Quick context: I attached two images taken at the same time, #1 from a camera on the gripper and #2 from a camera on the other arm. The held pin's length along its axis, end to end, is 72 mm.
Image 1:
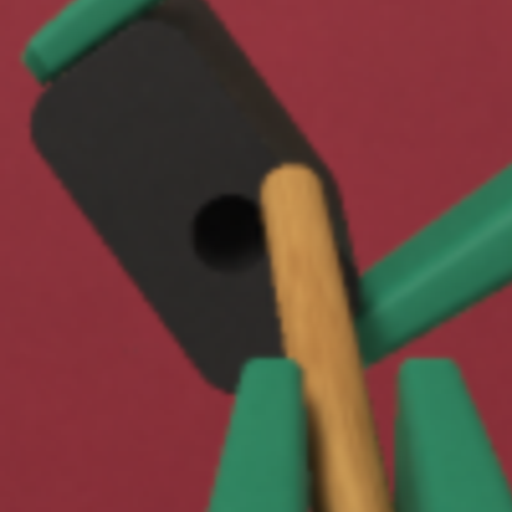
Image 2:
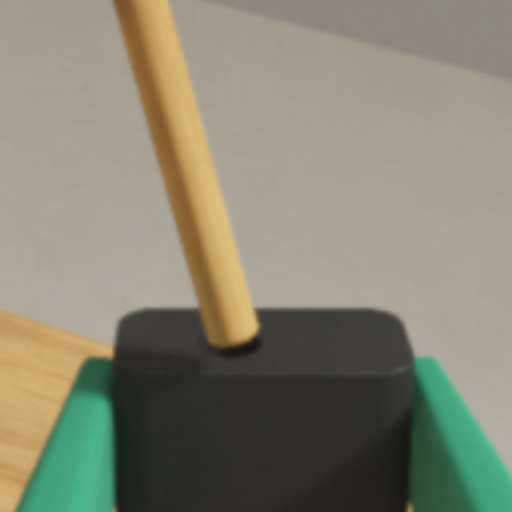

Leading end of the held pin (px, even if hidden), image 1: (291, 191)
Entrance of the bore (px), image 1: (231, 234)
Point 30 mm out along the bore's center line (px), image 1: (225, 295)
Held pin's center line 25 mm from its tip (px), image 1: (315, 317)
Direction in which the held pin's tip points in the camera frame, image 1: [-0.09, -0.27, 0.96]
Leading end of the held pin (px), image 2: (234, 338)
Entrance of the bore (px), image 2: (229, 343)
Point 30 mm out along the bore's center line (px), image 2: (230, 98)
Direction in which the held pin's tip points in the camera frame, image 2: [0.26, 0.96, 0.14]
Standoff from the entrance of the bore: 4.1 mm
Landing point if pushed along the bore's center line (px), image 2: (234, 371)
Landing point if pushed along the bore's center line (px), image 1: (291, 185)
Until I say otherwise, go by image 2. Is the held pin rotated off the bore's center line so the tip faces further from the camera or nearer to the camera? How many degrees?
6 deg nearer
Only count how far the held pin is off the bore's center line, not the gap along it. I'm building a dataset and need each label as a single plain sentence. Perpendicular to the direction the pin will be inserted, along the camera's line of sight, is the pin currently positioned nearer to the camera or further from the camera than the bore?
It is positioned nearer to the camera.
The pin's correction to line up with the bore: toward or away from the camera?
Away
